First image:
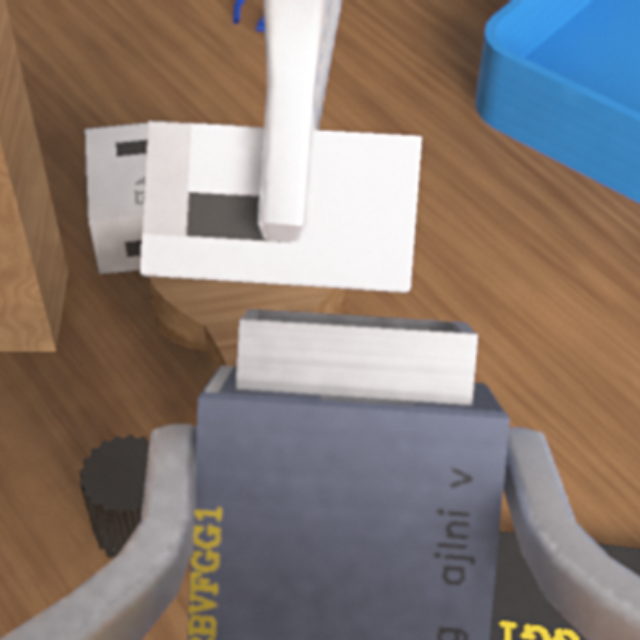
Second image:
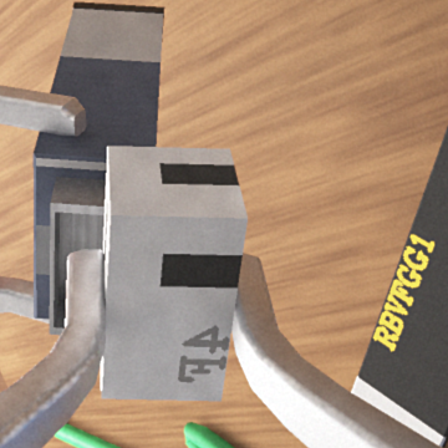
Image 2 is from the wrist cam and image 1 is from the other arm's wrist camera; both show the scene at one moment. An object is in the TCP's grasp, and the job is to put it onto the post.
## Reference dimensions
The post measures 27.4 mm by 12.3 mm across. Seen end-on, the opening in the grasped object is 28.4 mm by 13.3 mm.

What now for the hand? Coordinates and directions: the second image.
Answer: Swing the object's rear end 5° left, pivoting on its leading end. Move the object 11 mm left and 11 mm away from the camera. Then guide it straight on.
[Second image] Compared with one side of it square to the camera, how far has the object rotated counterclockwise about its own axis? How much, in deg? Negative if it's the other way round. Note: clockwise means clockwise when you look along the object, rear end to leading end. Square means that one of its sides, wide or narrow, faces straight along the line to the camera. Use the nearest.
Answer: -9
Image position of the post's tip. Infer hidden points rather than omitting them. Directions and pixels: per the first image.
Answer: (357, 321)
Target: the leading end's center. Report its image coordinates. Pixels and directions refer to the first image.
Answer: (278, 283)
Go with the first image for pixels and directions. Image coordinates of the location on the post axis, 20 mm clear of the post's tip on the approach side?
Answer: (369, 153)
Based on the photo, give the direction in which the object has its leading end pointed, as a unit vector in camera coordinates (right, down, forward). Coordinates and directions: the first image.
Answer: [-0.06, 0.99, 0.08]
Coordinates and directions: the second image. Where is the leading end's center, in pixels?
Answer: (161, 238)
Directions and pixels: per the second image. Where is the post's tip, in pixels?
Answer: (86, 274)
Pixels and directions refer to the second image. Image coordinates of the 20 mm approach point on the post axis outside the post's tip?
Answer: (74, 355)
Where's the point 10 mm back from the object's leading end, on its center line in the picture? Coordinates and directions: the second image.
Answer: (165, 276)
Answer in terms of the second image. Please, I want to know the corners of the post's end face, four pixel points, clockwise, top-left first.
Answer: (50, 202), (127, 208), (119, 339), (49, 334)
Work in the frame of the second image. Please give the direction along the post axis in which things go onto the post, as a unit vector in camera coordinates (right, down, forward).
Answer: [0.08, -0.53, 0.84]
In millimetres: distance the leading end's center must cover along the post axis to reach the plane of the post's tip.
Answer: 3 mm
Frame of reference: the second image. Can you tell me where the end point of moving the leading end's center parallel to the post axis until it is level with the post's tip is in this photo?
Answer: (161, 227)
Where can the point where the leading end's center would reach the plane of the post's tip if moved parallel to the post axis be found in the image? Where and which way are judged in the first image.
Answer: (276, 305)
